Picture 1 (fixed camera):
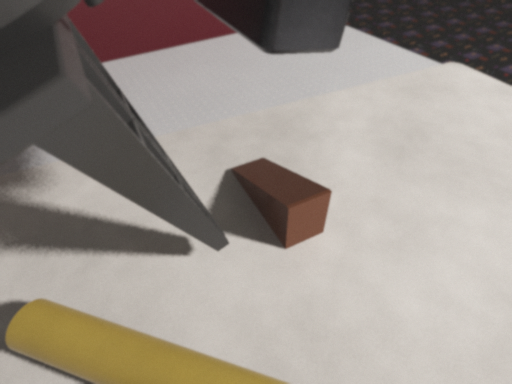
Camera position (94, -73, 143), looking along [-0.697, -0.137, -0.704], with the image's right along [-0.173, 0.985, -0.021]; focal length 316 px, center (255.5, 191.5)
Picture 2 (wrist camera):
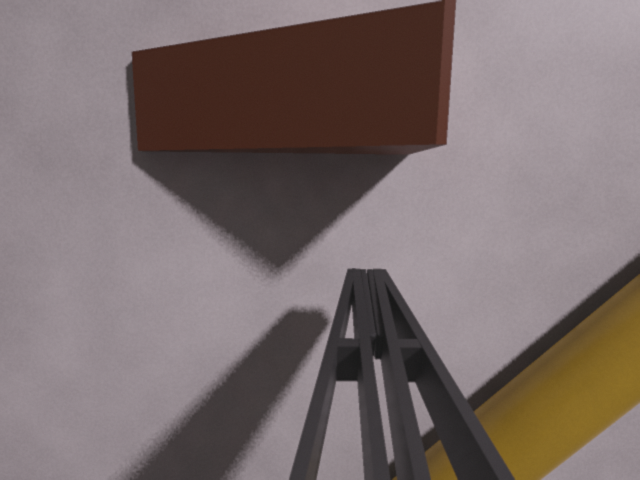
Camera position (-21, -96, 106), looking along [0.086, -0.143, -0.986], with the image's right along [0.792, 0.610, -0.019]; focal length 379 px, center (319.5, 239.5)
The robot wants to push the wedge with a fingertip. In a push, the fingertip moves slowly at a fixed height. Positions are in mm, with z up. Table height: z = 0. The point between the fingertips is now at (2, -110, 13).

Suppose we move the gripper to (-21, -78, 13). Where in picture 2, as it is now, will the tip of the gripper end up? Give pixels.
(373, 116)

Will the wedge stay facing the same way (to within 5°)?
No.
